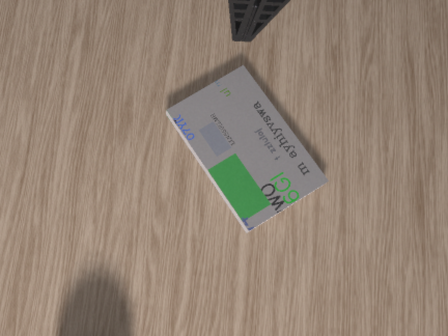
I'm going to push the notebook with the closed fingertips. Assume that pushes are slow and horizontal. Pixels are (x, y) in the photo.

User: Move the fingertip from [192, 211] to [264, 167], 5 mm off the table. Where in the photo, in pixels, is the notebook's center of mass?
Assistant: [244, 146]

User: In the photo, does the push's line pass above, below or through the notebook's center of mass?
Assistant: Below it

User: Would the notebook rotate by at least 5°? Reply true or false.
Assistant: true
